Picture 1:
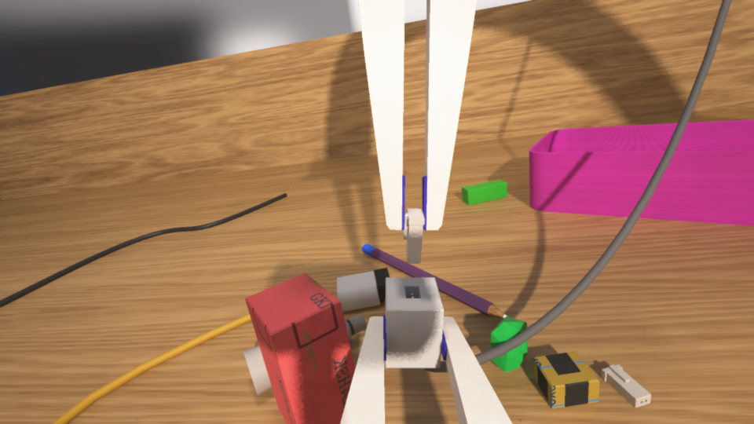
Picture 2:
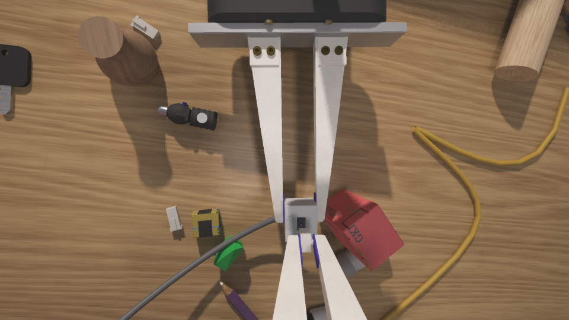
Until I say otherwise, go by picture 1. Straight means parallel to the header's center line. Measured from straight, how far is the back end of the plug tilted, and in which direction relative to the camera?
4°, toward the camera

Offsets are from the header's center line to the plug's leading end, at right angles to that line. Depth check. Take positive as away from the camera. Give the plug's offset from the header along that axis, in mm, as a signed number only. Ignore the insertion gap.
+3

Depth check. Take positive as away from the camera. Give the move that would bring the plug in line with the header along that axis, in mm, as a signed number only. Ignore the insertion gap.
-3
